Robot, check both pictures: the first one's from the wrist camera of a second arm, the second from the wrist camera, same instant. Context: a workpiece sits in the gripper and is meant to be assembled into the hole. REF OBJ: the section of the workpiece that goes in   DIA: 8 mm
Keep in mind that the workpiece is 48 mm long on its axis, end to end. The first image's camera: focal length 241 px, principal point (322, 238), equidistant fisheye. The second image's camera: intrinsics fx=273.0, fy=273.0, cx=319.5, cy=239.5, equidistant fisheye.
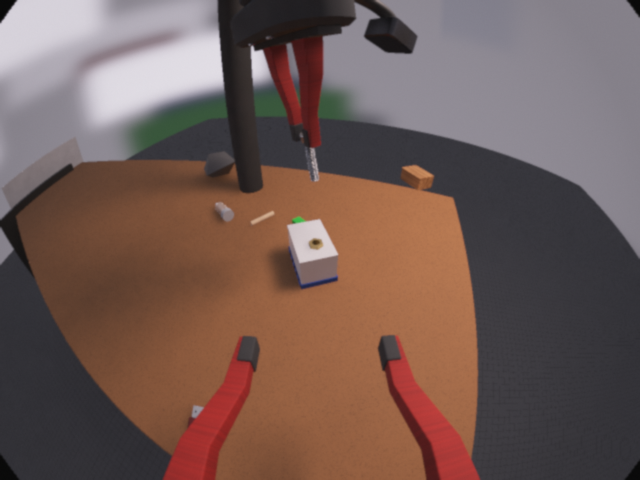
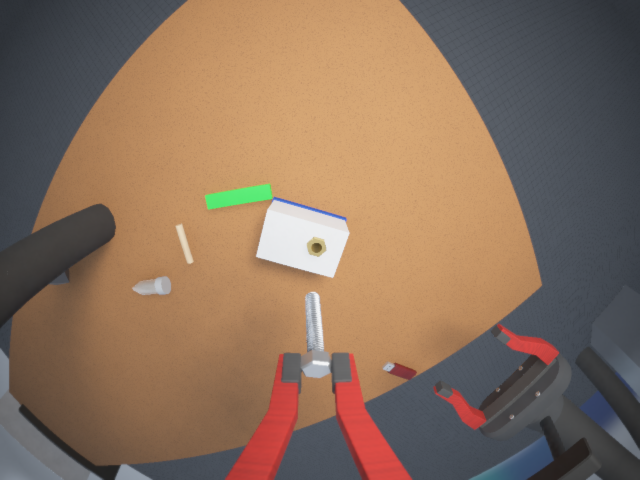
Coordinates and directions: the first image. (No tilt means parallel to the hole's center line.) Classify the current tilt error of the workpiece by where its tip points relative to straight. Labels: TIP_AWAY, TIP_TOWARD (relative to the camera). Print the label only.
TIP_AWAY
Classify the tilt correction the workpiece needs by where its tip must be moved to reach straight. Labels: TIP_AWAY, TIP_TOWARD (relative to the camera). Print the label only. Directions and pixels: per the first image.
TIP_TOWARD
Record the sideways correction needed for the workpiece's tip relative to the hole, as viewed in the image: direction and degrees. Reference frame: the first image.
Left, 7.3°
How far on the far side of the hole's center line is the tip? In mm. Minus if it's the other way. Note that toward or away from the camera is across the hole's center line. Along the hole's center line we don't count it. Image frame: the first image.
3
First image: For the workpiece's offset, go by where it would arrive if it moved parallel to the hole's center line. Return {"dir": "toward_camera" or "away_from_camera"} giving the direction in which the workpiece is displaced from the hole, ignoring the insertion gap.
{"dir": "away_from_camera"}
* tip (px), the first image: (314, 179)
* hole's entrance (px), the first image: (315, 242)
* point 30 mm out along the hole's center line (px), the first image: (315, 220)
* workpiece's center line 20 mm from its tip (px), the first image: (311, 161)
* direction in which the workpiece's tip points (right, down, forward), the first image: [0.12, 0.66, 0.74]
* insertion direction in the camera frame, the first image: [-0.01, 0.76, 0.65]
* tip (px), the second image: (312, 296)
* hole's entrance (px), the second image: (316, 247)
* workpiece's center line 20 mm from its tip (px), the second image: (313, 323)
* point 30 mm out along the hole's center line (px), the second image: (316, 263)
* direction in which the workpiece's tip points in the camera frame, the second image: [-0.06, -0.51, 0.86]
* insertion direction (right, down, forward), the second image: [-0.02, -0.35, 0.94]
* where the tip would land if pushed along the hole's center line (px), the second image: (313, 246)
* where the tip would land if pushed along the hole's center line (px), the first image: (315, 240)
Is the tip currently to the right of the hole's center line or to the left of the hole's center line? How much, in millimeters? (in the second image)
3 mm left
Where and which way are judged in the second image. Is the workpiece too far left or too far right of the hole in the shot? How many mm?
Left, 3 mm
